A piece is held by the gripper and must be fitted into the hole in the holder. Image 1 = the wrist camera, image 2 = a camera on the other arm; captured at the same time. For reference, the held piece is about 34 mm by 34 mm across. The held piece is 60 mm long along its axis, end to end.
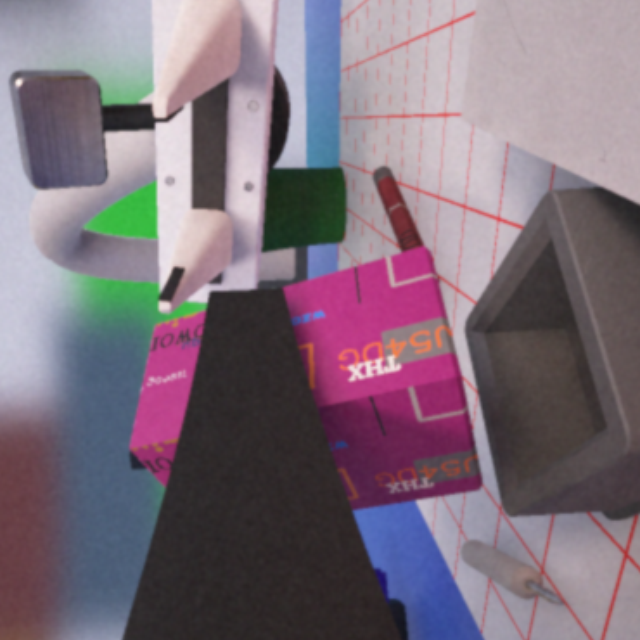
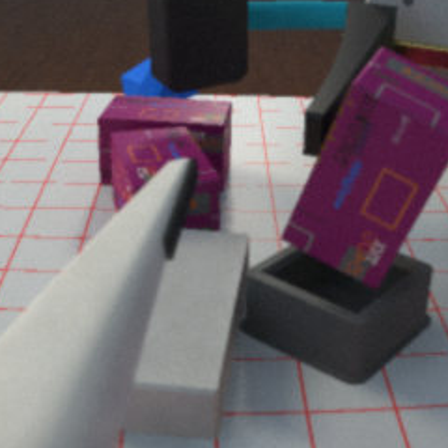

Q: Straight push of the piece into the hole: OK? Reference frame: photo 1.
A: No. Tilt the piece's tail end 9.6° up in the image and 18.4° towards the camera, pivoting on its tip. Turn it 19.3° clockwise, as seen from its tail end. Move the piece 1.3 mm down in the image and 0.6 mm towards the camera. Then guide it straight in.
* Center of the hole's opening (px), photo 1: [524, 370]
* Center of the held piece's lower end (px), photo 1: [457, 368]
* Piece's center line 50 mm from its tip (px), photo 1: [219, 421]
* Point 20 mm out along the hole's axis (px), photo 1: [419, 377]
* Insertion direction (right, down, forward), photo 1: [1.00, -0.06, -0.01]
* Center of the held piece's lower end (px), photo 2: [342, 238]
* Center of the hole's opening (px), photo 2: [342, 269]
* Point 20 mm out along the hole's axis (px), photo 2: [346, 216]
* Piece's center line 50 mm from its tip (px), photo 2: [405, 117]
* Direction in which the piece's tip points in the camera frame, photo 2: [-0.40, 0.77, 0.50]
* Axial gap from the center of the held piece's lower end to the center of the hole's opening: 12.5 mm
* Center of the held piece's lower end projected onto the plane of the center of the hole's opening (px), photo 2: [339, 270]
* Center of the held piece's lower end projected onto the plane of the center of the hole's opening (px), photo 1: [523, 364]
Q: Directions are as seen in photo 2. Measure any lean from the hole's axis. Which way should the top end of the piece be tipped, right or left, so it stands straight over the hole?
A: It should be tipped left.
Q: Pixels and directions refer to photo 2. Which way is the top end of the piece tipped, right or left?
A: It's tipped right.
